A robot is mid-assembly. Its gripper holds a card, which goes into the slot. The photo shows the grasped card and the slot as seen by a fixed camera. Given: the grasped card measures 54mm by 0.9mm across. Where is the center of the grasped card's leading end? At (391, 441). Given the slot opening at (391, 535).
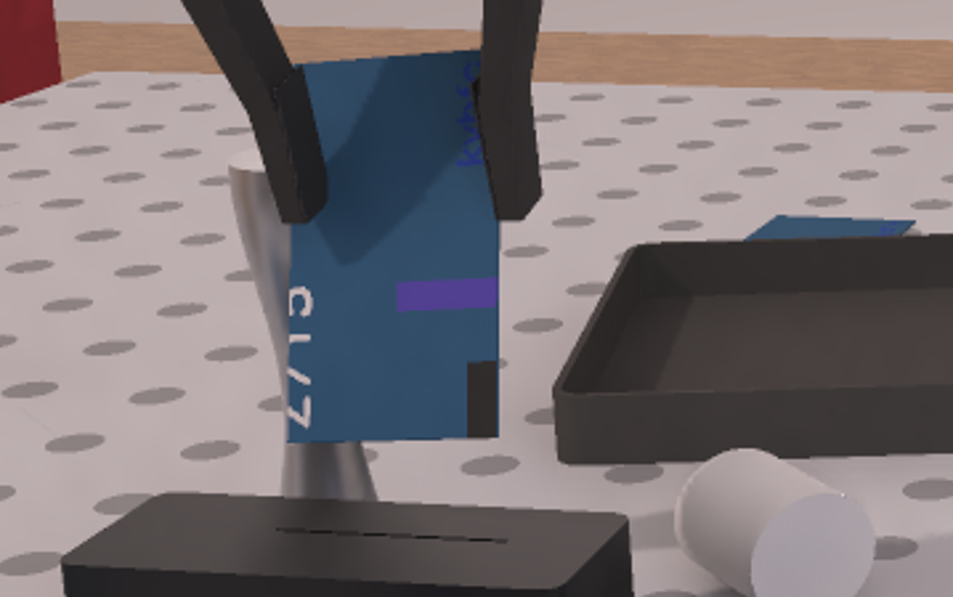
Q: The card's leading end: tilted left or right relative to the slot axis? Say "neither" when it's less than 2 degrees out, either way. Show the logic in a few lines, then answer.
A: Leading end at (391, 441)
50 mm back along its center line: (393, 215)
If it were straight, that would be at (371, 222)
The difference has a component of 23.3 px right
At about 4.76 px/mm, that's 23.3 / 4.76 = 4.9 mm
Its tail end leans asin(4.9 / 50) = 6° that way, so its leading end points left
=> Left

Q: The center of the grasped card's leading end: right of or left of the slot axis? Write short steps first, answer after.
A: Leading end at (391, 441), slot at (391, 535)
Gap along the axis ≈ 20.5 mm
Pushed straight in, it lands at (399, 528)
Its miss has a component of 8.7 px right
Scale that way ≈ 4.72 px/mm
Offset = 8.7 / 4.72 = 1.8 mm
=> Right

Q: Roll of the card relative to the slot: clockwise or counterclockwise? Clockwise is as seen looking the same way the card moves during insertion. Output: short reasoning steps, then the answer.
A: Across its leading end, its midline runs from (293, 443) to (491, 438)
Matched to the slot, that would run from (283, 443) to (500, 438)
So it's rolled about 9° clockwise
=> Clockwise

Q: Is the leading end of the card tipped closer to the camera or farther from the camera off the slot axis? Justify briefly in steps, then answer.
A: If it were straight, the card would be seen about 71° from end-on
It's seen about 91° from end-on
Its tail end leans 91 - 71 = 20° farther from the camera, so its leading end points closer to the camera
=> Closer

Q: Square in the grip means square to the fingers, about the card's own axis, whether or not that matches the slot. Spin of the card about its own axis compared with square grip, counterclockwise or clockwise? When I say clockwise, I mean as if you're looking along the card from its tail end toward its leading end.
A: Clockwise
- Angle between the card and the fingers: 31 degrees
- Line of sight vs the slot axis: 70 degrees
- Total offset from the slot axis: 4.3 mm
